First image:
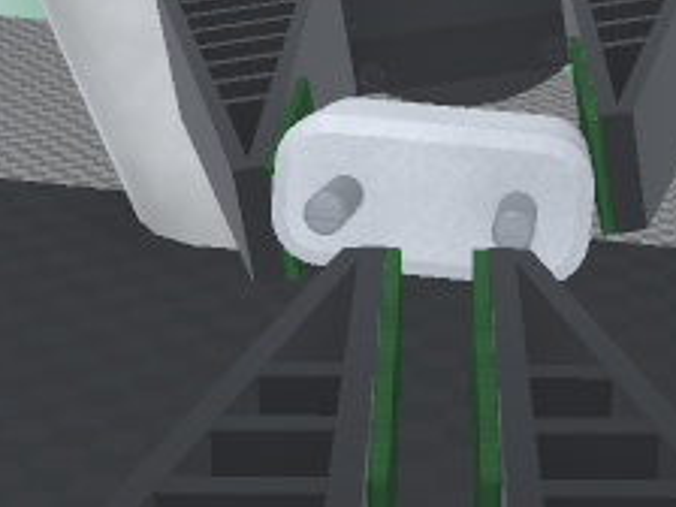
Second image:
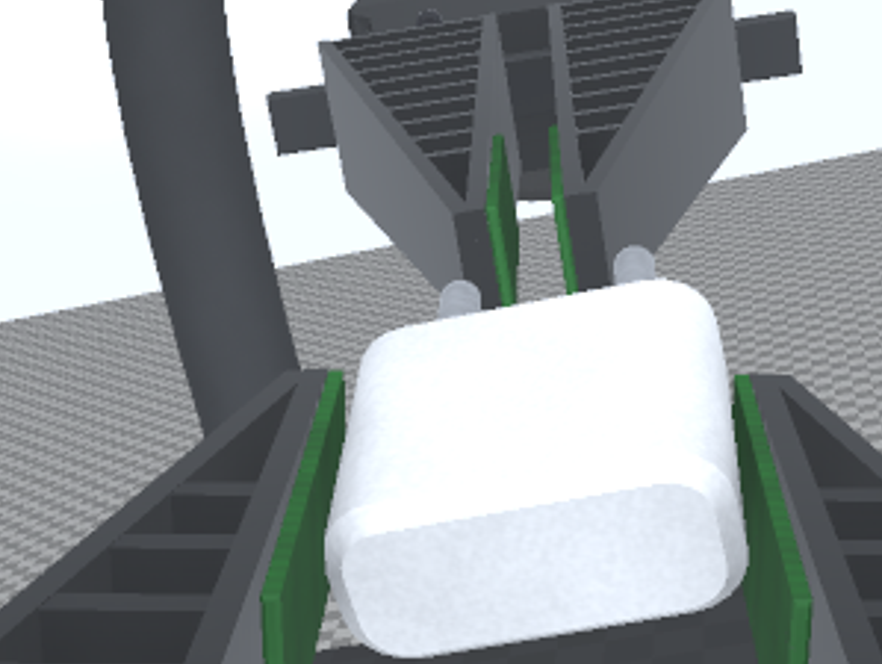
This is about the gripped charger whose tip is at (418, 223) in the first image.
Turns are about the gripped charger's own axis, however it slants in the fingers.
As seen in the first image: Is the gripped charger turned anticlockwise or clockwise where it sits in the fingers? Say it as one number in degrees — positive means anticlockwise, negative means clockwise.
-14
